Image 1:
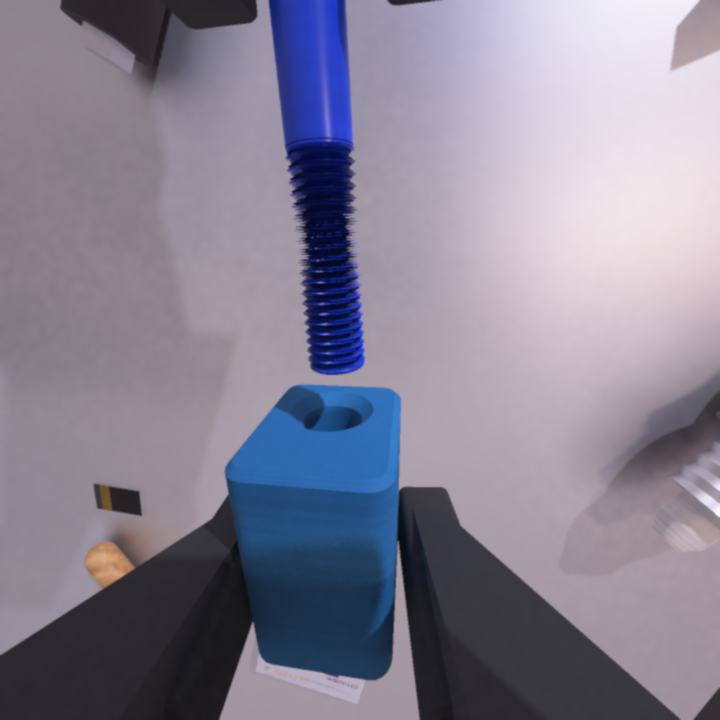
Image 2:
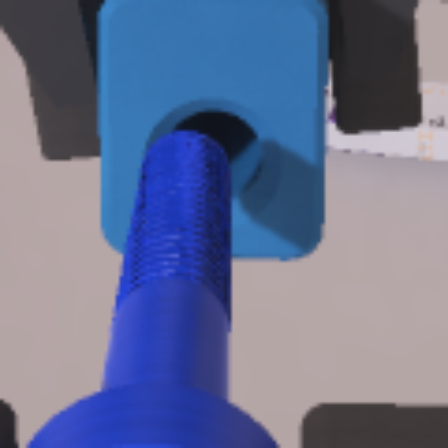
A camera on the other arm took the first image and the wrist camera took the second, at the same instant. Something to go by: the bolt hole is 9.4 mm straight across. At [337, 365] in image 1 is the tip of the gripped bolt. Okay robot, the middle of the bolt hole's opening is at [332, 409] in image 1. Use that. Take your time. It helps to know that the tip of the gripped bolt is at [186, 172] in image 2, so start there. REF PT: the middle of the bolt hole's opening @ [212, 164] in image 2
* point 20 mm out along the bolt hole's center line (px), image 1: [325, 281]
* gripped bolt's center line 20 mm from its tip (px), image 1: [324, 210]
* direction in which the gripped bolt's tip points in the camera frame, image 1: [0.05, 0.94, 0.34]
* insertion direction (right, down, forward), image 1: [0.02, 0.94, 0.34]
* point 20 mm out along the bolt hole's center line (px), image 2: [199, 266]
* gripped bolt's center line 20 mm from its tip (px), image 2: [175, 284]
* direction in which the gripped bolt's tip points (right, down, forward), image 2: [-0.02, -0.21, 0.98]
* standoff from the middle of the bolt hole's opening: 9 mm
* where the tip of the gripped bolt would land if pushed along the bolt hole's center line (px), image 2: [192, 134]
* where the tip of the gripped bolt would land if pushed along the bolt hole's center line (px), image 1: [340, 419]
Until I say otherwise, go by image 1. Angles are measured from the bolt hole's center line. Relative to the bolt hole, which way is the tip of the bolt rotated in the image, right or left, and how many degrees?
Right, 2 degrees
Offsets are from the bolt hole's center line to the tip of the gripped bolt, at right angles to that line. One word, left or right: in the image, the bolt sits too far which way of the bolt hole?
right
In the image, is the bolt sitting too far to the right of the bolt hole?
Yes
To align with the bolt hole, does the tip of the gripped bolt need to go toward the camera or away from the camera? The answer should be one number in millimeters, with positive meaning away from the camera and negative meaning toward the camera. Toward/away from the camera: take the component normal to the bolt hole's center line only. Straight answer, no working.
3
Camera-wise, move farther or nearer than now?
Farther
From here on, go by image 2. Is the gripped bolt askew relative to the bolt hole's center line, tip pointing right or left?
left
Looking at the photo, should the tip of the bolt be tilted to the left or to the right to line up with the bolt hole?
To the right.
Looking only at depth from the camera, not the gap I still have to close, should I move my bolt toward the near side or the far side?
Toward the far side.
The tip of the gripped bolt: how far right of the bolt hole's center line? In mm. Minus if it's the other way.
-2
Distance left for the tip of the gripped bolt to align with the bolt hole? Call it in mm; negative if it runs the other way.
-2
